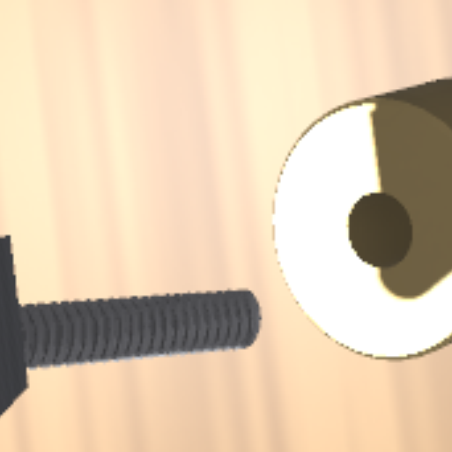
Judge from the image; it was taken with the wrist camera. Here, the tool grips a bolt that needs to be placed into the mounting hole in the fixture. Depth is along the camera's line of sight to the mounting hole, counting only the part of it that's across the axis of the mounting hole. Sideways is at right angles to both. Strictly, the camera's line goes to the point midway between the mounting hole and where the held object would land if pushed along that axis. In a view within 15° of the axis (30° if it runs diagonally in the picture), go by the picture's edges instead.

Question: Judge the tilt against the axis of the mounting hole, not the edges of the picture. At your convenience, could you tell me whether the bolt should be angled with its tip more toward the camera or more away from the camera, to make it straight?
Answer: Away
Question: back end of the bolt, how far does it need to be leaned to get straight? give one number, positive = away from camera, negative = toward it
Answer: -16°
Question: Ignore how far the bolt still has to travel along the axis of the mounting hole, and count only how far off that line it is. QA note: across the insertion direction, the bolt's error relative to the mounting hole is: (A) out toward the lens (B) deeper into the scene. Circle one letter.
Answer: B
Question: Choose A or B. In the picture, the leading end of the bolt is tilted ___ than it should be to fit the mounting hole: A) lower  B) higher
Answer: A
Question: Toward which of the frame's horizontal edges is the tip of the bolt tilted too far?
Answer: Toward the bottom edge
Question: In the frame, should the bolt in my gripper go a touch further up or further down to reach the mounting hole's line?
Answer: up
